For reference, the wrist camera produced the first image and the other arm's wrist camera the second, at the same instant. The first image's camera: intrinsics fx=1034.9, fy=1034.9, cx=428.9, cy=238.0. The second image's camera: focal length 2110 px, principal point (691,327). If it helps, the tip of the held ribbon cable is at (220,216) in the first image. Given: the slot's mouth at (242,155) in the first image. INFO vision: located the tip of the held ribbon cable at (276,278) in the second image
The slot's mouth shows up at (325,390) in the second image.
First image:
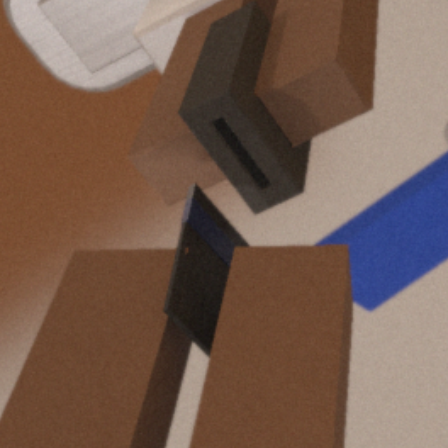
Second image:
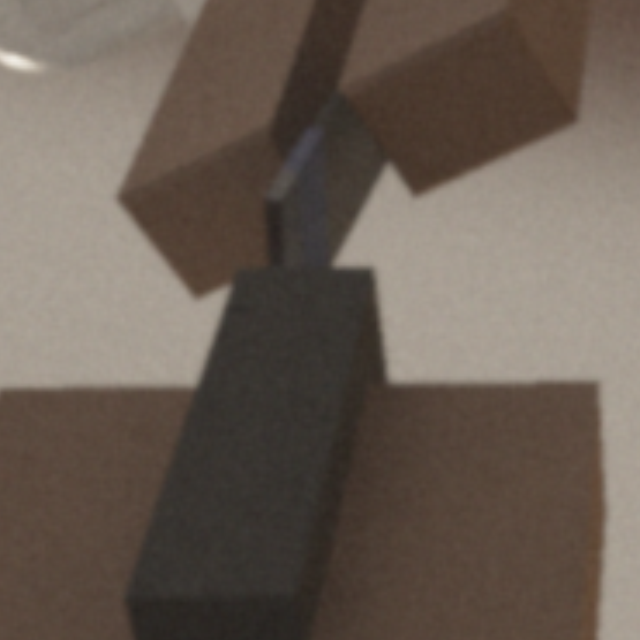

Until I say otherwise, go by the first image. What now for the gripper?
Tilt the held ribbon cable's rear end 3 deg to the left and 7 deg further from the camera, pivoting on its leading end. Turn it 4 deg clockwise, as seen from its rear end. Move the held ribbon cable 0.8 mm to the right and 5.0 mm nearer to the camera. Then slide it straight in.
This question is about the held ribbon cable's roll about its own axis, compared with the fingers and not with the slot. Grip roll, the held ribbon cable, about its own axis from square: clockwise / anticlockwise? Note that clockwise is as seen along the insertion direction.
anticlockwise
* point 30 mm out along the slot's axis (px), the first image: (208,290)
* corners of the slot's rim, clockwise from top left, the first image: (211,123), (222,118), (271,186), (261,191)
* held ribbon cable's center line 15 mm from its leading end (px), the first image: (210,276)
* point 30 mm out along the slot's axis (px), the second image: (386,152)
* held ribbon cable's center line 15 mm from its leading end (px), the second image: (338,171)
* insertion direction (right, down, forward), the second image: [-0.01, 0.56, -0.83]
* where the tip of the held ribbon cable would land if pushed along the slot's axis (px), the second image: (253,353)
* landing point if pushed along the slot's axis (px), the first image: (228,182)
